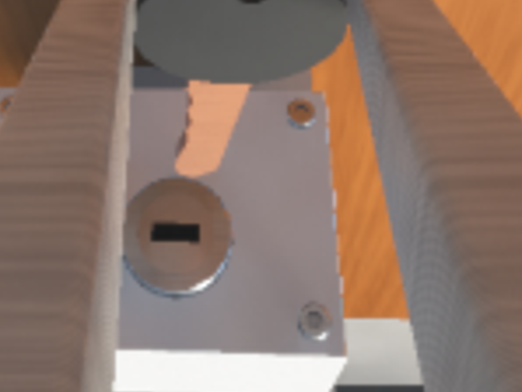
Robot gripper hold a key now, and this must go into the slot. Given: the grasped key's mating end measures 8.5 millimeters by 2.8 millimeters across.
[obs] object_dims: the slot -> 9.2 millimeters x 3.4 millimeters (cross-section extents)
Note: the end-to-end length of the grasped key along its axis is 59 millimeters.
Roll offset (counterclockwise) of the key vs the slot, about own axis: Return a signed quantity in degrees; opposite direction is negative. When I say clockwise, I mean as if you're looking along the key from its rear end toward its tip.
2
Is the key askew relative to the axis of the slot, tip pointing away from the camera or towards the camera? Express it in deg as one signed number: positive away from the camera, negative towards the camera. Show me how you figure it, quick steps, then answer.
Tip at [188, 167]
30 mm back along its center line: [218, 76]
If it were straight, that would be at [181, 90]
The difference has a component of 11.8 px away from the camera
At about 6.73 px/mm, that's 11.8 / 6.73 = 1.8 mm
Its rear end leans asin(1.8 / 30) = 3° that way, so its tip points towards the camera
Answer: -3
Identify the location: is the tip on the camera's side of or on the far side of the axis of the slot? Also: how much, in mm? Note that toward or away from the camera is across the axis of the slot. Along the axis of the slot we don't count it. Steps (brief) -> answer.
Tip at [188, 167], slot at [175, 232]
Gap along the axis ≈ 28.2 mm
Pushed straight in, it lands at [192, 220]
Its miss has a component of 10.0 px away from the camera
Scale that way ≈ 5.51 px/mm
Offset = 10.0 / 5.51 = 1.8 mm
Answer: Far side, 1.8 mm
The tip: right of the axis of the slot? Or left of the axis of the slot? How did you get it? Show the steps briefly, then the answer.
Tip at [188, 167], slot at [175, 232]
Gap along the axis ≈ 28.2 mm
Pushed straight in, it lands at [192, 220]
Its miss has a component of 17.9 px right
Scale that way ≈ 5.31 px/mm
Offset = 17.9 / 5.31 = 3.4 mm
Answer: Right
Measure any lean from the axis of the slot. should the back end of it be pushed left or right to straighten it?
left
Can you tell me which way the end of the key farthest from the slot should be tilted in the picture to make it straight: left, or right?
Left
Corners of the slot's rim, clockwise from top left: [151, 222], [200, 223], [200, 242], [151, 241]
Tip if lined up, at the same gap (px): [168, 180]
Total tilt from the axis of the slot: 11°
